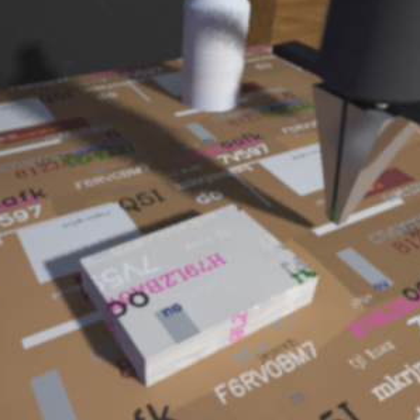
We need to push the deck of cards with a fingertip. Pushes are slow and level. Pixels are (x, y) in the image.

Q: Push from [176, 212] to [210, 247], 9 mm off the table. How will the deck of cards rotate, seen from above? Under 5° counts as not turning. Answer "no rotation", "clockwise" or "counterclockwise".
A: clockwise
